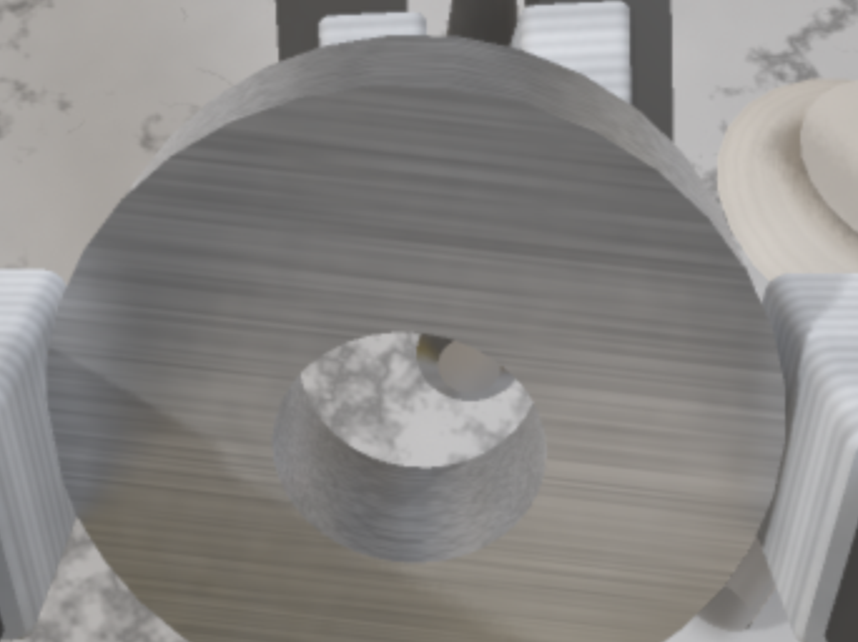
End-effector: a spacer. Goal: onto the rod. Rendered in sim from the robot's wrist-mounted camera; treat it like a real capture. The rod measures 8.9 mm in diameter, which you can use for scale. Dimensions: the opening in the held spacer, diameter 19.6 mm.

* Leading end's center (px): (419, 366)
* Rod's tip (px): (469, 365)
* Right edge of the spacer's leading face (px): (742, 392)
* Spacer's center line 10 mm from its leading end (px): (411, 432)

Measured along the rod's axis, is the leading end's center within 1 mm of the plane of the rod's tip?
Yes
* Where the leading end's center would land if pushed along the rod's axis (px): (419, 365)

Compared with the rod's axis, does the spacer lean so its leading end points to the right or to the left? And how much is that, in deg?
0.2 degrees right

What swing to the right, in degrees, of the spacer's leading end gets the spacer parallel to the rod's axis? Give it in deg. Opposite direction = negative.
-0.2

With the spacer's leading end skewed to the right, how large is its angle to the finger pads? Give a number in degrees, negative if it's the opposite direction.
3.5

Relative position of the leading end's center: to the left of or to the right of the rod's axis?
Left

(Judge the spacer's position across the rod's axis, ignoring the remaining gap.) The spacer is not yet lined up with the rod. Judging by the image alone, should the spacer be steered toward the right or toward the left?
Toward the right
